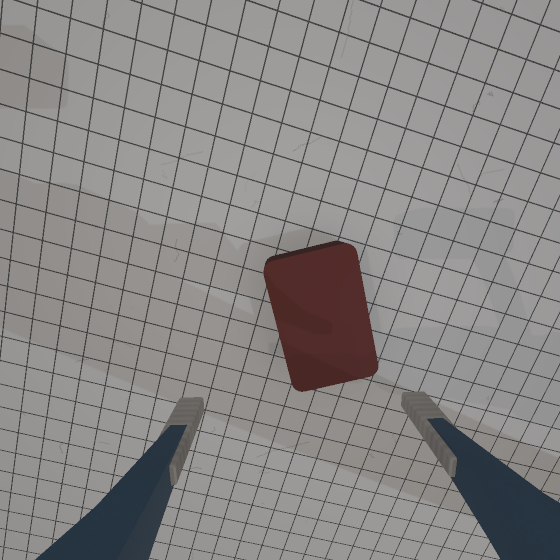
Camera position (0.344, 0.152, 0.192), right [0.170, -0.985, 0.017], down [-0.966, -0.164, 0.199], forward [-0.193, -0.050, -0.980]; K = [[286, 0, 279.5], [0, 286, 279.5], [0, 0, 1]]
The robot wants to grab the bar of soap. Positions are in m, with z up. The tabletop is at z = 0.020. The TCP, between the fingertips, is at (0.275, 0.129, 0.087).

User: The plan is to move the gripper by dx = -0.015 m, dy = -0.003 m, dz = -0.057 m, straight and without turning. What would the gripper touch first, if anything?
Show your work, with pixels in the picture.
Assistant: Path of the gripper's tip: (303, 401) to (294, 366)
Height above the table: 0.067 m to 0.010 m
After 0.046 m, a finger hits the bar of soap at (375, 373).
Answer: The bar of soap

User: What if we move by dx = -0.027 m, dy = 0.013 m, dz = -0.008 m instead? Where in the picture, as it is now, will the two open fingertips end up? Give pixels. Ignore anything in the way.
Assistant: (173, 441) and (351, 437)

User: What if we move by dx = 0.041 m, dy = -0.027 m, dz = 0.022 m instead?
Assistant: (289, 345) and (546, 339)
